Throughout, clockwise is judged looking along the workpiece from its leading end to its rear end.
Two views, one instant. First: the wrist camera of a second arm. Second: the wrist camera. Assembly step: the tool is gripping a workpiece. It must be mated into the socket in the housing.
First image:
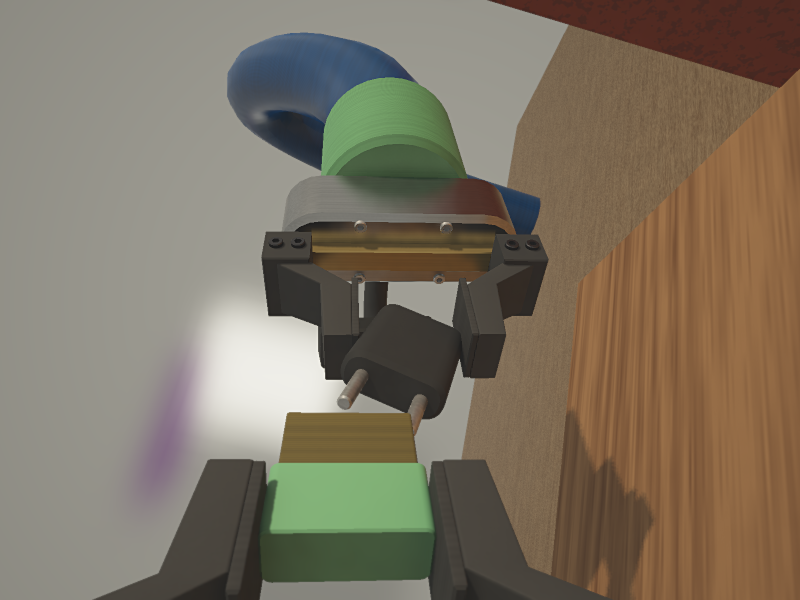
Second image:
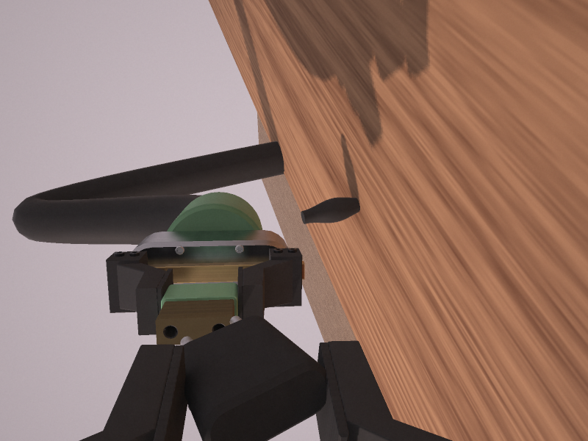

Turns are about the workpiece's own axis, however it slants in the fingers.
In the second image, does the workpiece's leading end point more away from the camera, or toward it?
away
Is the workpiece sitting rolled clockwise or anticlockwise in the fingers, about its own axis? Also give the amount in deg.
17° clockwise
